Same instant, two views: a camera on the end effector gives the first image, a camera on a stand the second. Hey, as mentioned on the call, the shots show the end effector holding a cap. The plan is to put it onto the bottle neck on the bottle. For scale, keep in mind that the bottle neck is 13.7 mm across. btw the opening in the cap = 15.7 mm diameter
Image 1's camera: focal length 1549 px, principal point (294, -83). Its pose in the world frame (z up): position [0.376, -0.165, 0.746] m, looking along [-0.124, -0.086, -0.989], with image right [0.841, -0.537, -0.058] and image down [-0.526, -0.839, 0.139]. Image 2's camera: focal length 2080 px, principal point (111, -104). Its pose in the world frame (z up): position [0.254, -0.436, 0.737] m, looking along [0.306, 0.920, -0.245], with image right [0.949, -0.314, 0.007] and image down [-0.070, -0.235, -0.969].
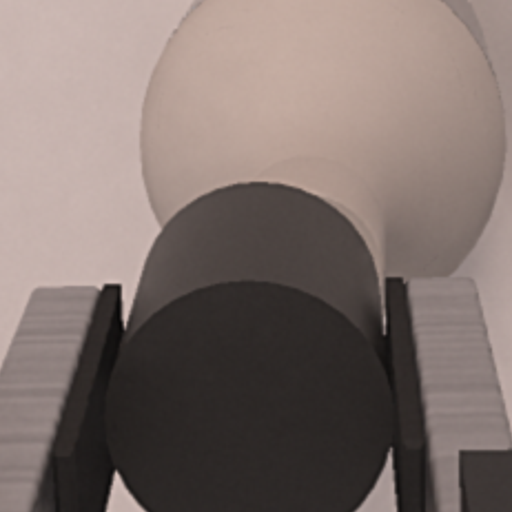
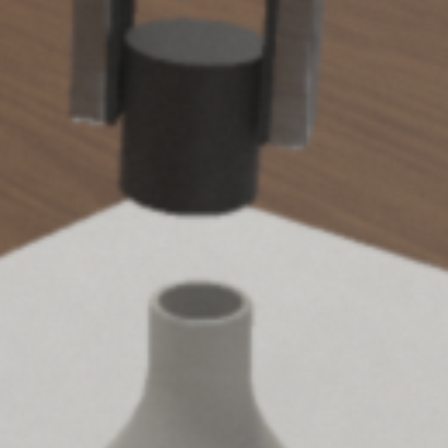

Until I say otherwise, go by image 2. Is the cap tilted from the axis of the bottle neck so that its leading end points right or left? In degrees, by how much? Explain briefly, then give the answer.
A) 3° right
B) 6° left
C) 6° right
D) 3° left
Leading end at (187, 189)
20 mm back along its center line: (197, 43)
If it were straight, that would be at (190, 43)
The difference has a component of 7.2 px right
At about 7.8 px/mm, that's 7.2 / 7.8 = 0.9 mm
Its tail end leans asin(0.9 / 20) = 3° that way, so its leading end points left
Final answer: D
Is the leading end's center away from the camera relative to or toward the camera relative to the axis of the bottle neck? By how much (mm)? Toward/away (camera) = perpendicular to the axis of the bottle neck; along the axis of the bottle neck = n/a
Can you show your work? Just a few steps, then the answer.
Image 2: leading end at (187, 189), bottle neck at (200, 301)
Image 1: leading end at (259, 296), bottle neck at (303, 268)
Let g be the gap along the axis, d the offset away from image 2's camera, and s the offset to the right in image 2
s ≈ -1.9 mm
In image 2 it looks 14.1 mm out along the axis: 0.91 g + 0.42 d = 14.1
In image 1 it looks 2.6 mm out along the axis: 0.36 g - 0.88 d - 0.31 s = 2.6
Solving: g = 13.9 mm, d = 3.4 mm
Final answer: away, 3.4 mm
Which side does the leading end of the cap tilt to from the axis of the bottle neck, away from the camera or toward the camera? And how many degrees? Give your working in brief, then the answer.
Leading end at (187, 189)
20 mm back along its center line: (197, 43)
If it were straight, that would be at (190, 43)
The difference has a component of 0.4 px toward the camera
At about 2.46 px/mm, that's 0.4 / 2.46 = 0.2 mm
Its tail end leans asin(0.2 / 20) = 1° that way, so its leading end points away from the camera
Final answer: away, 1°
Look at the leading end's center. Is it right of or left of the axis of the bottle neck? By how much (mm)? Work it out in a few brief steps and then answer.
Leading end at (187, 189), bottle neck at (200, 301)
Gap along the axis ≈ 14.0 mm
Pushed straight on, it lands at (185, 289)
Its miss has a component of 14.8 px left
Scale that way ≈ 7.61 px/mm
Offset = 14.8 / 7.61 = 1.9 mm
Final answer: left, 1.9 mm
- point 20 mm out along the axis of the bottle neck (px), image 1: (289, 368)
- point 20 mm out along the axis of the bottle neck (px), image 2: (203, 156)
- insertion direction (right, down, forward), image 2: [-0.01, 0.97, 0.25]
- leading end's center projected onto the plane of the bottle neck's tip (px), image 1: (273, 234)
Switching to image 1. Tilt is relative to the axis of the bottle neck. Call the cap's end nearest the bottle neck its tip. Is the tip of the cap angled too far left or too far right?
Too far left
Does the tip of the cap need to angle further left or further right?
Further right
